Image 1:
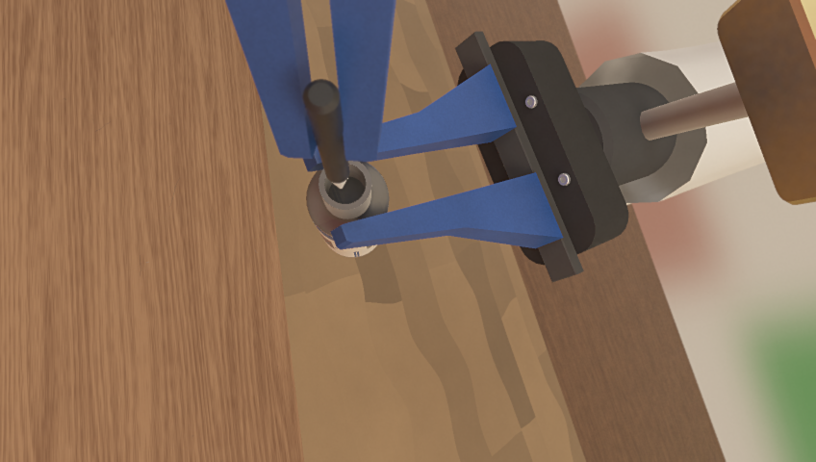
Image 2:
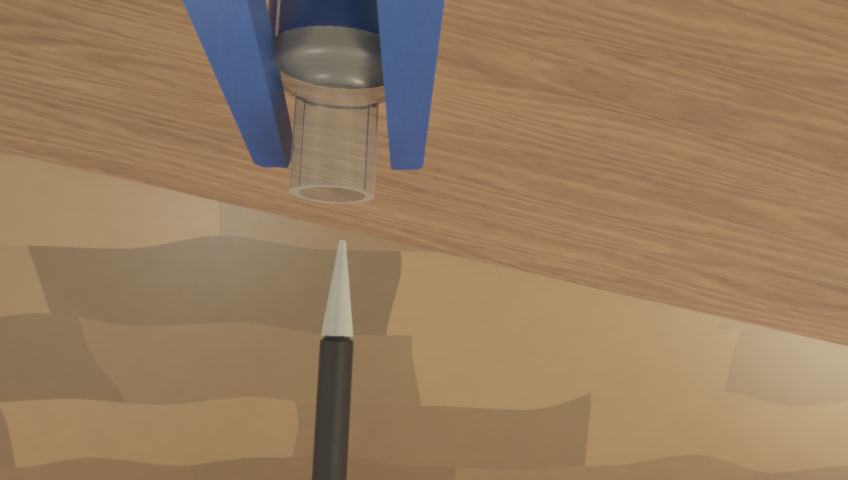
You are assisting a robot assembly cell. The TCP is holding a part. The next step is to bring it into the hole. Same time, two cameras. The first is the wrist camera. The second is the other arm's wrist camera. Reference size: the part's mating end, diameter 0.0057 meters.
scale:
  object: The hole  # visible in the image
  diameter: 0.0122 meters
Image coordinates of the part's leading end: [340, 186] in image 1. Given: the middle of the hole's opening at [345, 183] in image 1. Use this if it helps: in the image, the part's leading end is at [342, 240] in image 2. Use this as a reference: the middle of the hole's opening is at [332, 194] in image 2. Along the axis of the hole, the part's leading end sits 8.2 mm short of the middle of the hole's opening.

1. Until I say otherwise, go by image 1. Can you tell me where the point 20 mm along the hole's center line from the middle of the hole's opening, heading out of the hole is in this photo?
[342, 167]
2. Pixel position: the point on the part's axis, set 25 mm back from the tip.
[336, 165]
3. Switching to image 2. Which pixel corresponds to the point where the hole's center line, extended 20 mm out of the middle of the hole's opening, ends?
[325, 304]
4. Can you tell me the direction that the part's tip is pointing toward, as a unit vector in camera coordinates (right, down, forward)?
[0.04, -0.99, 0.15]
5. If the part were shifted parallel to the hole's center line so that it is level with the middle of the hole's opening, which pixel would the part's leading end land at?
[344, 197]
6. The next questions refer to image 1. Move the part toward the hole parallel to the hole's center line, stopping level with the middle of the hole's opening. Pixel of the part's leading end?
[341, 192]
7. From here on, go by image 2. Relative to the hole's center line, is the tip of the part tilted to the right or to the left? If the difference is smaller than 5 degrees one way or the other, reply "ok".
ok
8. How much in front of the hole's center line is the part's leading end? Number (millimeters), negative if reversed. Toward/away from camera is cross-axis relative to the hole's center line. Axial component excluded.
-1.4
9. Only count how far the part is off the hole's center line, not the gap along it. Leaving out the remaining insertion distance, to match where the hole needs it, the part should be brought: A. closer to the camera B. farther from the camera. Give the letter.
A
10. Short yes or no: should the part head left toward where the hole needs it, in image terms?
Yes
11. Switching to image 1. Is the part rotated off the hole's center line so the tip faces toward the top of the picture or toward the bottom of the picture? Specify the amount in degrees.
0 degrees
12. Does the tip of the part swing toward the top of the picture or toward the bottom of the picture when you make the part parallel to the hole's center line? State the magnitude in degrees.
0 degrees
